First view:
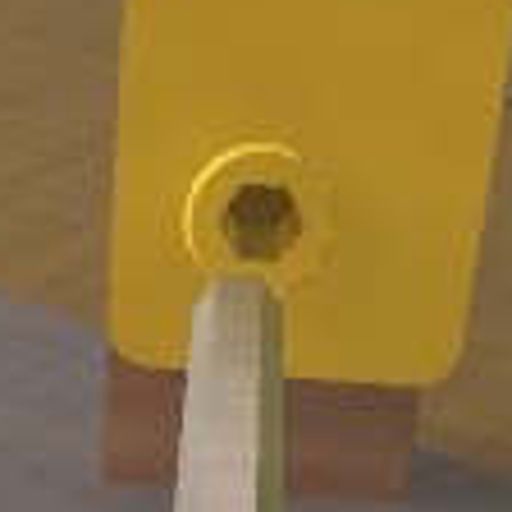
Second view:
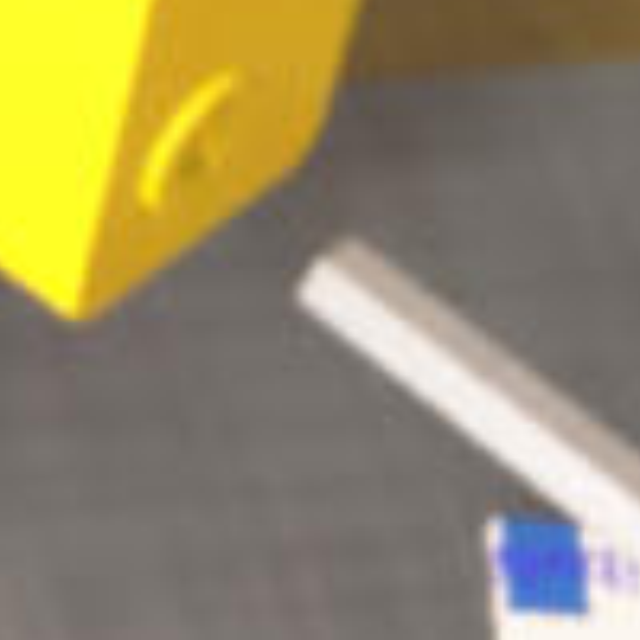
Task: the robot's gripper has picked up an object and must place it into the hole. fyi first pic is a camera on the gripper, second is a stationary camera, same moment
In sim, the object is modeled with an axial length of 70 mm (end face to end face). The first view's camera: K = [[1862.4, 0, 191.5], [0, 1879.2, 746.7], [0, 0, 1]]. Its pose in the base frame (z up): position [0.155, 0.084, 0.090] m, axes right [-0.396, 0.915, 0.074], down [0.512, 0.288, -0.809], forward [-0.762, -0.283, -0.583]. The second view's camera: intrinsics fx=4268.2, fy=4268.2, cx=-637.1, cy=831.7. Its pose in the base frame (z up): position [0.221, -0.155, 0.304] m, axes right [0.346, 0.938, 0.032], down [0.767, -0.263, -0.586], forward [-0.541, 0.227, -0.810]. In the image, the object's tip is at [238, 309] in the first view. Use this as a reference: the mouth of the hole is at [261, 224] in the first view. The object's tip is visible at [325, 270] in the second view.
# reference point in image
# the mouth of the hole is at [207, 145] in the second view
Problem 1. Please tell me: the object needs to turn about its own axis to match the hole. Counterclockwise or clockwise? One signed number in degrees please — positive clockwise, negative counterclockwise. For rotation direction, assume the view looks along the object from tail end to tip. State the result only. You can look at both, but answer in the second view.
4.3
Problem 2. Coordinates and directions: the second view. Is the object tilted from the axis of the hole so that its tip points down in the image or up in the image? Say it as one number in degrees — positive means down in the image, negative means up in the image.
-2.1
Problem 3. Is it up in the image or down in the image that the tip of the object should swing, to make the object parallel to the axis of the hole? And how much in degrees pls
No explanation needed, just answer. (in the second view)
down, 2.1°
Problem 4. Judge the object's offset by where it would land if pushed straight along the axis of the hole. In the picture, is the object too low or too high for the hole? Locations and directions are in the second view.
It's too low in the picture.
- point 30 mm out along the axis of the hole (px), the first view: [268, 351]
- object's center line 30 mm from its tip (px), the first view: [231, 467]
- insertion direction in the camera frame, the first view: [0.01, -0.58, 0.81]
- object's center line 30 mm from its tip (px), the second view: [582, 468]
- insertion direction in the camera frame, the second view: [-0.68, -0.60, 0.41]
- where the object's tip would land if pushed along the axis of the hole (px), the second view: [188, 173]
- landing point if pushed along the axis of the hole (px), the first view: [237, 243]
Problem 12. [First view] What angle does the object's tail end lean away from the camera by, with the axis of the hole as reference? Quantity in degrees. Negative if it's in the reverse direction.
0.9
